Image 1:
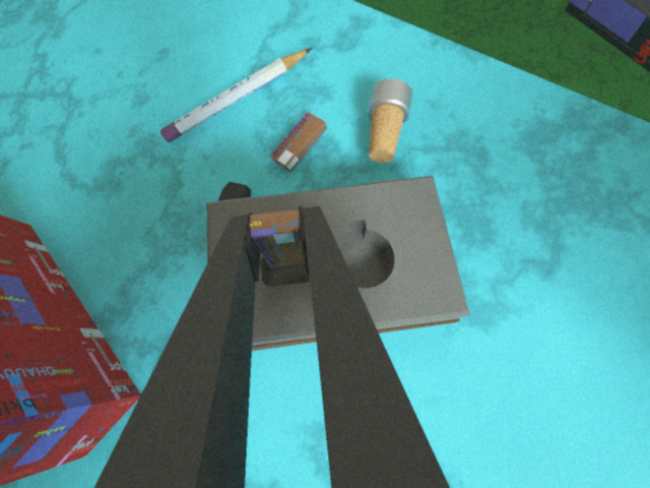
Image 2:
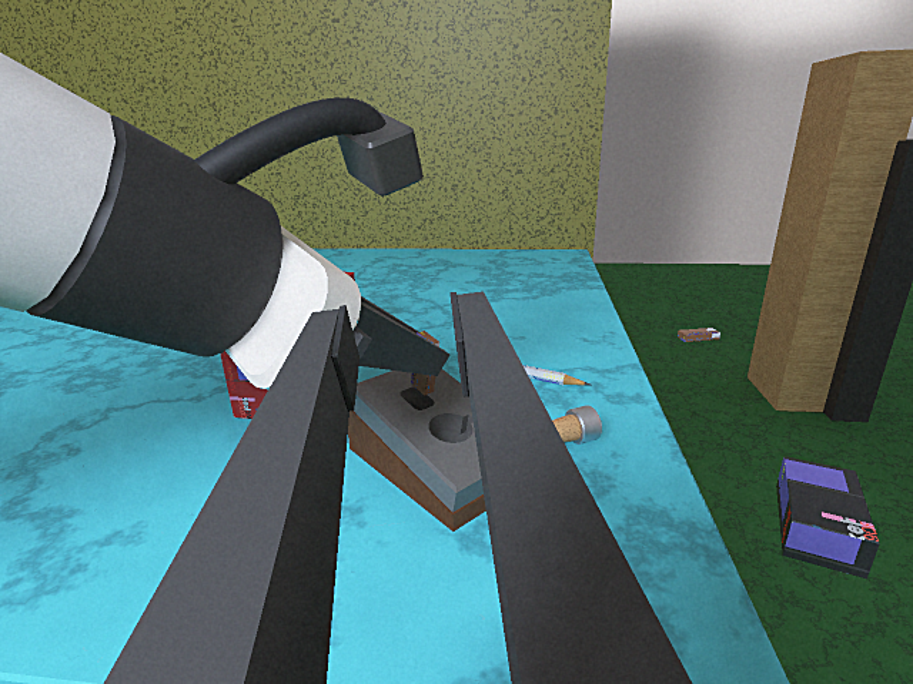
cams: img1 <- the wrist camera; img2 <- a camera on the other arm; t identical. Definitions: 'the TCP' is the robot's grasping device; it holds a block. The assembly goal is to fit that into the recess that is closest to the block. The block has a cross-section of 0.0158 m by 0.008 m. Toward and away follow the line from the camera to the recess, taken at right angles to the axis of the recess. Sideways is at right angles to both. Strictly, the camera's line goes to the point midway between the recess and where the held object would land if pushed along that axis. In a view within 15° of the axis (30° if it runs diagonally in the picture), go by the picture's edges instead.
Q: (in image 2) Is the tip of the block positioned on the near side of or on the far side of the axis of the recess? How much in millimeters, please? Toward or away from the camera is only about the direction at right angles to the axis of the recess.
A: 0.8 mm to the far side
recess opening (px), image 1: (287, 267)
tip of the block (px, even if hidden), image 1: (287, 256)
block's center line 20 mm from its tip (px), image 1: (281, 241)
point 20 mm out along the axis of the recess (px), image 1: (282, 254)
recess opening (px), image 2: (417, 398)
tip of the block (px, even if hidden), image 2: (422, 387)
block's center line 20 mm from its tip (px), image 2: (424, 362)
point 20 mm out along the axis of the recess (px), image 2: (419, 373)
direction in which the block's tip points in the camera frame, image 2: [-0.12, 0.84, 0.52]
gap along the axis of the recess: 8.2 mm
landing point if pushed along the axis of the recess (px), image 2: (421, 397)
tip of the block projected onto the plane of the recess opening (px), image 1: (289, 261)
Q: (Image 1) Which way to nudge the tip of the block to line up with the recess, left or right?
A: left
